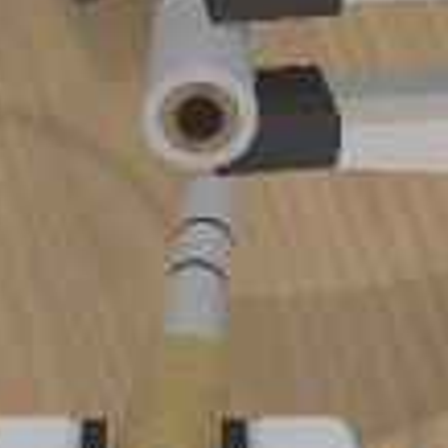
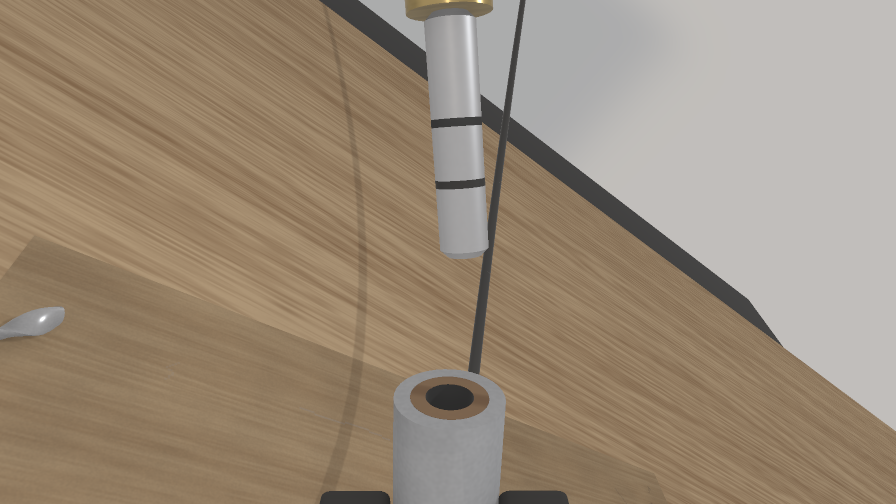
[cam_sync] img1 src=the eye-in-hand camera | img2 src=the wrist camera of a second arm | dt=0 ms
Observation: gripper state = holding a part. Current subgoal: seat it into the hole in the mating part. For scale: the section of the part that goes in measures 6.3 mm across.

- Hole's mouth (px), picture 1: (199, 118)
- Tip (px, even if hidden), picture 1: (212, 192)
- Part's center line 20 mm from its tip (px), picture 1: (193, 303)
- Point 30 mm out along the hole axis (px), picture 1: (196, 235)
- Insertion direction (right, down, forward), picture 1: [0.04, -0.35, 0.93]
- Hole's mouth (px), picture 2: (449, 396)
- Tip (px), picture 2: (464, 255)
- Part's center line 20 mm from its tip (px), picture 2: (454, 98)
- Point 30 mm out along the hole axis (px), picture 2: (457, 194)
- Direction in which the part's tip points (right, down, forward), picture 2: [0.07, 0.98, 0.20]
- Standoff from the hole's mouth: 22.3 mm
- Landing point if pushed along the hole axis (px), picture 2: (458, 404)
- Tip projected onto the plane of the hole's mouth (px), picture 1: (212, 110)
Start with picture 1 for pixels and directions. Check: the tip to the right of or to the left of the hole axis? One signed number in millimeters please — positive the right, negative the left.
1.8
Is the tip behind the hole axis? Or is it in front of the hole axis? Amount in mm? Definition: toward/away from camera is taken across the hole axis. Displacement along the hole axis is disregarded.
1.3 mm in front
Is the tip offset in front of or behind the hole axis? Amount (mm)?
1.3 mm in front
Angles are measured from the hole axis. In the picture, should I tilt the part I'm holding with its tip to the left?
Yes
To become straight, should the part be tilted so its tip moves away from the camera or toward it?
It should be tilted so its tip moves away from the camera.
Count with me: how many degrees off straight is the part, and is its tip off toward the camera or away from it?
6.0 degrees, toward the camera.
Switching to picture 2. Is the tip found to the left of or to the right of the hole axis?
Right
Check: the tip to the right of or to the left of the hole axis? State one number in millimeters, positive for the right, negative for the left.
1.3
